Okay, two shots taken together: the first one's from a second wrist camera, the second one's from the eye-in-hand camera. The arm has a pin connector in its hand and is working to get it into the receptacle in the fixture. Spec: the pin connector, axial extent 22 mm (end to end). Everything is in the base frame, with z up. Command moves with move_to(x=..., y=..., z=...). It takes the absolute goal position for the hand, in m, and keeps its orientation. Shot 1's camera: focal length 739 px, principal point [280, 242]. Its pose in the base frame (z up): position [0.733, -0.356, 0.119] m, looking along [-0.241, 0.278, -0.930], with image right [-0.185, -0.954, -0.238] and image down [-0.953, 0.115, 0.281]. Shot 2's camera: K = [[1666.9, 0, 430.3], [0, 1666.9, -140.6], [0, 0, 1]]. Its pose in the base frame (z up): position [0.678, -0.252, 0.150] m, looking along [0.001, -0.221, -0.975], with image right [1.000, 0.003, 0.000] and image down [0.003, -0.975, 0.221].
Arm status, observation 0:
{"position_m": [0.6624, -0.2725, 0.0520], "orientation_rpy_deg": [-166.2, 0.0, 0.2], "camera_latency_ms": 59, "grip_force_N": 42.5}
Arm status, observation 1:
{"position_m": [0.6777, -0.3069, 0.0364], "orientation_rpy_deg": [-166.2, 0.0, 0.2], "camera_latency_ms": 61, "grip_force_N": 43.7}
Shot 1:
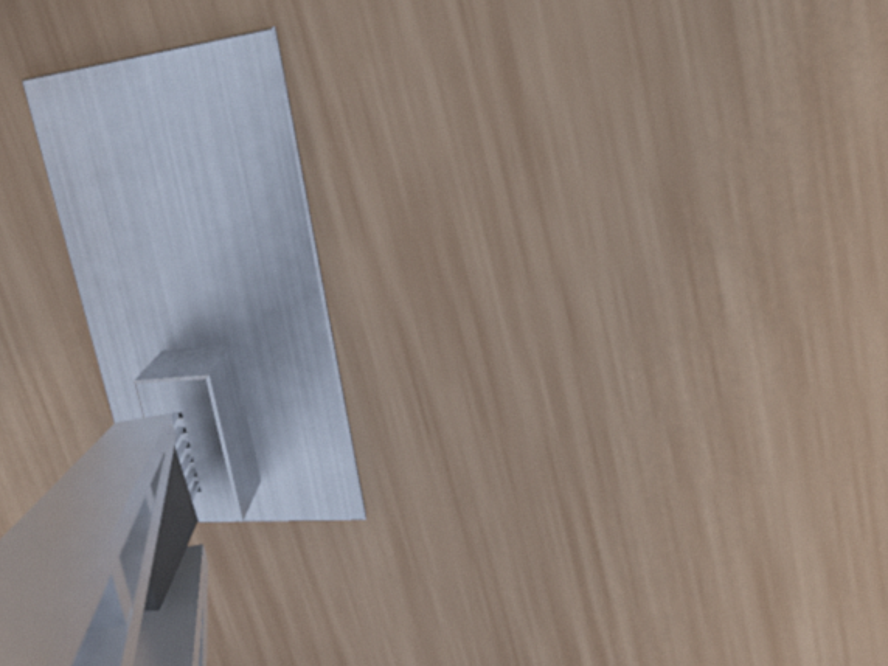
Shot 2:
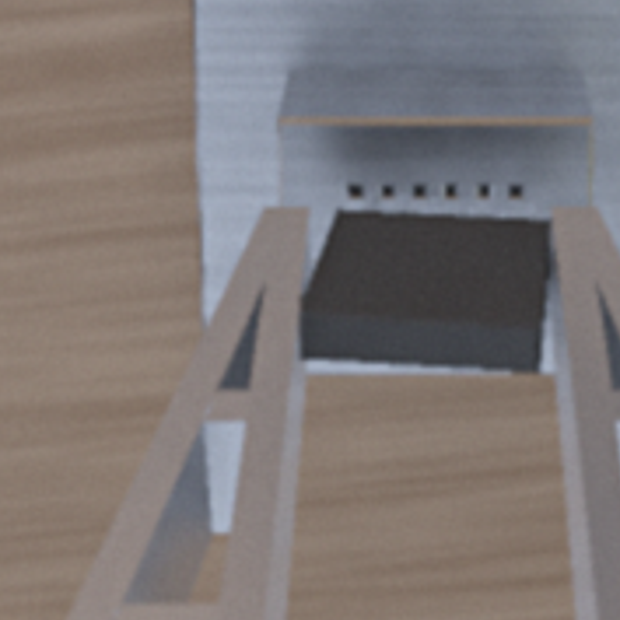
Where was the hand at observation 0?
[0.6624, -0.2725, 0.0520]
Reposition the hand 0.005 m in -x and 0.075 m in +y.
move_to(x=0.6727, y=-0.2319, z=0.0364)
